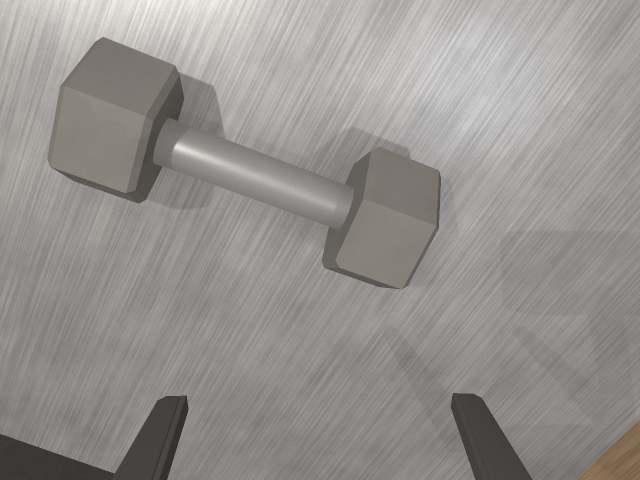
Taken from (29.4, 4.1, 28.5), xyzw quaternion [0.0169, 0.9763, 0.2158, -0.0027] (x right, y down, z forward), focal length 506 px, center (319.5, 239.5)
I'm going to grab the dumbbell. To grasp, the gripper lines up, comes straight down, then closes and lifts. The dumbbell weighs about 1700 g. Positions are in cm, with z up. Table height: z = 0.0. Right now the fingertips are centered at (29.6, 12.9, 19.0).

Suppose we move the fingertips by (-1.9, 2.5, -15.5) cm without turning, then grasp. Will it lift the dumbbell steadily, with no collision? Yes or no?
No

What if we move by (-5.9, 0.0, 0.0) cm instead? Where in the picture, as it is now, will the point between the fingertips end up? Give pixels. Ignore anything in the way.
(560, 392)

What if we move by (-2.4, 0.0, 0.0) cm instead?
(420, 397)

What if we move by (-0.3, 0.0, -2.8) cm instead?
(328, 331)

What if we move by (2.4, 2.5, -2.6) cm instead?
(243, 406)

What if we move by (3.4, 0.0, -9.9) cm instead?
(237, 236)

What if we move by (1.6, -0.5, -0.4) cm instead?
(252, 374)

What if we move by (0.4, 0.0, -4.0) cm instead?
(304, 310)
